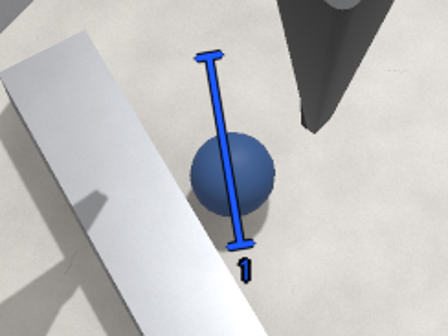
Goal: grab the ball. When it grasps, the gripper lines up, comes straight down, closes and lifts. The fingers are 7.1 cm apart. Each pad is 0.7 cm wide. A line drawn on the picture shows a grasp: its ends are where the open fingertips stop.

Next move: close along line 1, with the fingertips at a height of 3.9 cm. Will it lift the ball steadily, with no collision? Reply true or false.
false
